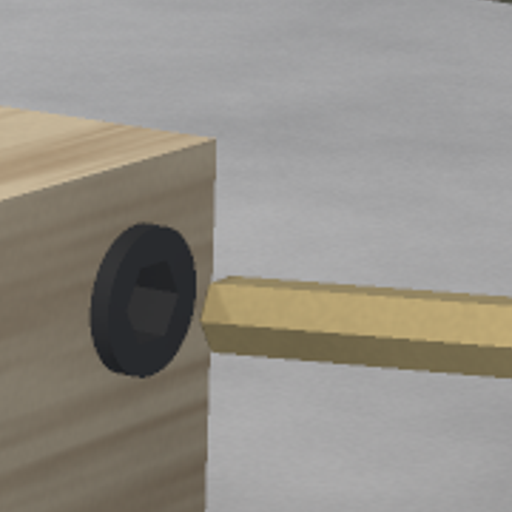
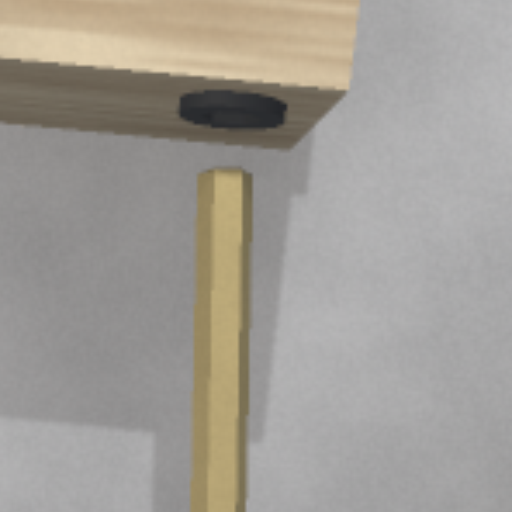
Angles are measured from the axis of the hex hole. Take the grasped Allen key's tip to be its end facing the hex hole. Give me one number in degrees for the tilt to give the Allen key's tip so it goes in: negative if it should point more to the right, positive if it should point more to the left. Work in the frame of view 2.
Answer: -5.2°

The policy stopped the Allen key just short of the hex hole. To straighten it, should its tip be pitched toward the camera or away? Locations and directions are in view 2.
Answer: Its tip should be pitched toward the camera.
